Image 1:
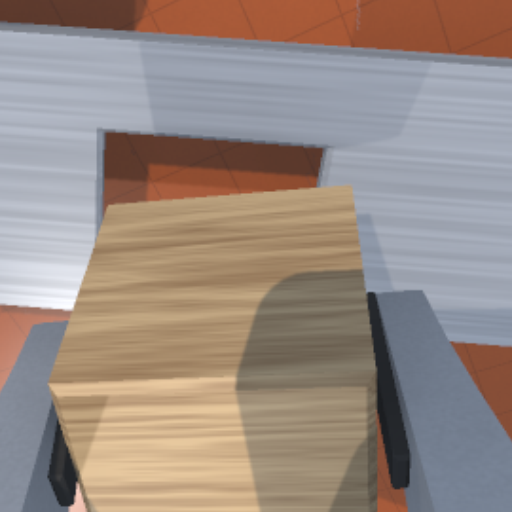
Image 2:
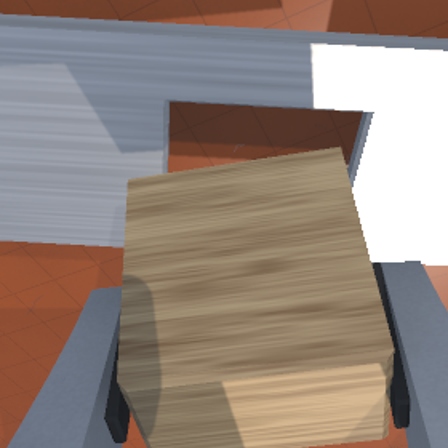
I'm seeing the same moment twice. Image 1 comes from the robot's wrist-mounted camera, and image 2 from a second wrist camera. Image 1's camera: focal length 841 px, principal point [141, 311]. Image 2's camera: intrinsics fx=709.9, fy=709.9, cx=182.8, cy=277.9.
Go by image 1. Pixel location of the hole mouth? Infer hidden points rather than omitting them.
[208, 203]

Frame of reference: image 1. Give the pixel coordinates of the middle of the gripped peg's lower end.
[234, 254]

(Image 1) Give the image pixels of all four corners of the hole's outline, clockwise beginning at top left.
[102, 133], [327, 150], [304, 268], [100, 251]

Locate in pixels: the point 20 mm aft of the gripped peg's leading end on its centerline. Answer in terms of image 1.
[228, 326]

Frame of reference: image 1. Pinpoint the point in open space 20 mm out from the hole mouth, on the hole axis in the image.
[206, 263]

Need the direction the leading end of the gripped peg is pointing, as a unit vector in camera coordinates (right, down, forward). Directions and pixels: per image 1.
[0.14, -0.59, 0.79]

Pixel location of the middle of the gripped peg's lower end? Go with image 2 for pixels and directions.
[239, 207]

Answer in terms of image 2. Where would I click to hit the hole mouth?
[261, 158]

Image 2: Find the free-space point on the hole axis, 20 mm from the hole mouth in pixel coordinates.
[264, 224]

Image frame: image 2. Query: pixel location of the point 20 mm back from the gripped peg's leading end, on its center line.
[247, 283]

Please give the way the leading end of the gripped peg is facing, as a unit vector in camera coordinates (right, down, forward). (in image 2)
[-0.02, -0.75, 0.67]

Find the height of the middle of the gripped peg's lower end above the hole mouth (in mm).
16 mm

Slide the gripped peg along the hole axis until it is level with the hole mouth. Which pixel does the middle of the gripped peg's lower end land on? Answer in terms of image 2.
[239, 155]

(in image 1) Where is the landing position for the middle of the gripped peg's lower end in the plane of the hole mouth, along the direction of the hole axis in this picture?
[233, 208]

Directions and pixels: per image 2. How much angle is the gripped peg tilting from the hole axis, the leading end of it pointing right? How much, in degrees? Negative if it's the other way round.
-3.5

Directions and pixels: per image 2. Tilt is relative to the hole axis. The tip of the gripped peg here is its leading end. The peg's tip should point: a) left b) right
b

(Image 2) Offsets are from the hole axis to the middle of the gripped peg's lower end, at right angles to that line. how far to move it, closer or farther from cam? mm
farther, 1 mm

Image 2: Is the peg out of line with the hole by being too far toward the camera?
Yes

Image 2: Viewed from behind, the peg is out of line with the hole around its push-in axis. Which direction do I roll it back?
Clockwise
